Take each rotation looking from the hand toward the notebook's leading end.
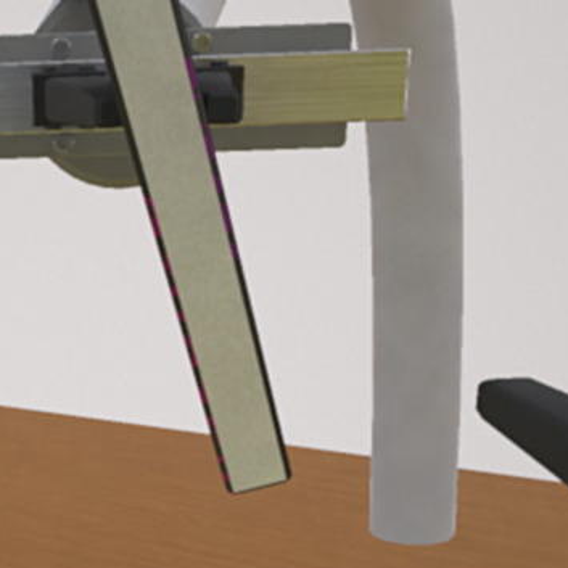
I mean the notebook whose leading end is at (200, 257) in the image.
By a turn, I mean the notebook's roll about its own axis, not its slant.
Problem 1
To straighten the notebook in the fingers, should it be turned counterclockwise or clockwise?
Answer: counterclockwise
